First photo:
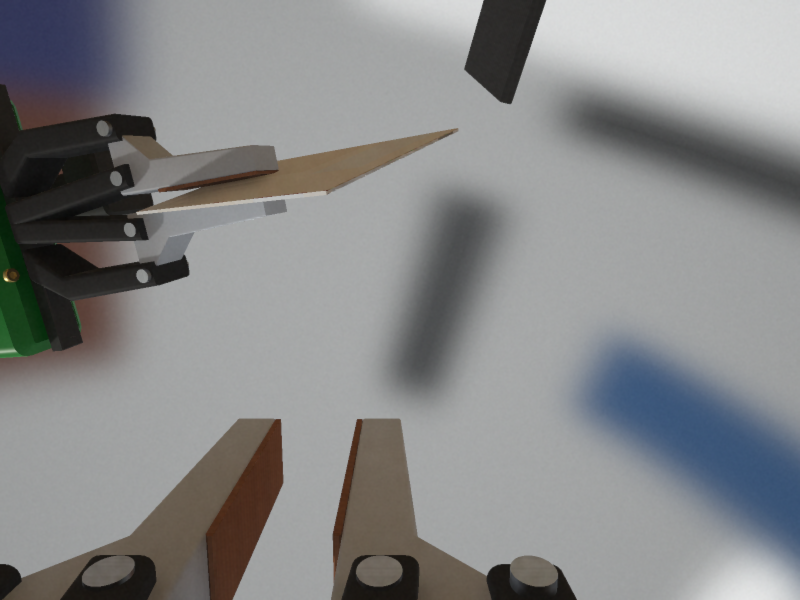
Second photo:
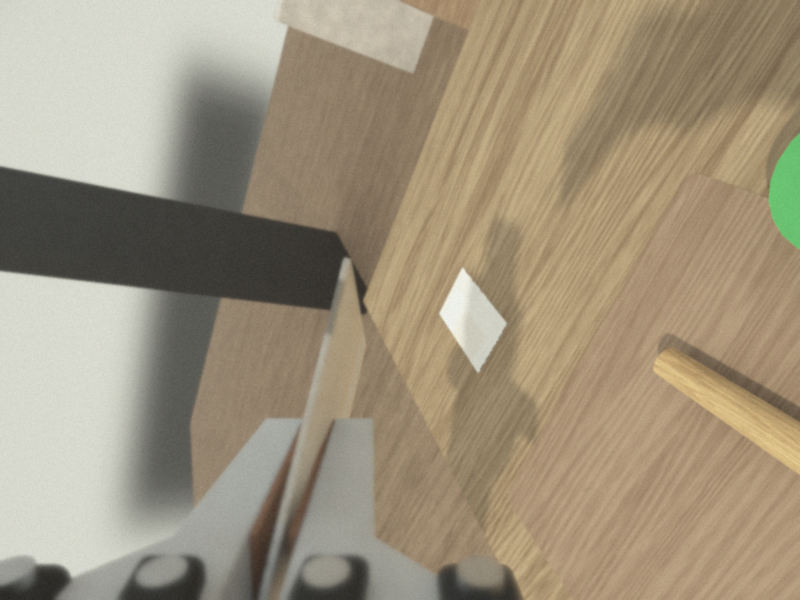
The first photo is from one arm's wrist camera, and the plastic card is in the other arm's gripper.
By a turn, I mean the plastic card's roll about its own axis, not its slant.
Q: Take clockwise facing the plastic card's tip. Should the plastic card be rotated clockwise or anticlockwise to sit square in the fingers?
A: Clockwise
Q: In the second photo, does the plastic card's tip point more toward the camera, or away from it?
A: Away
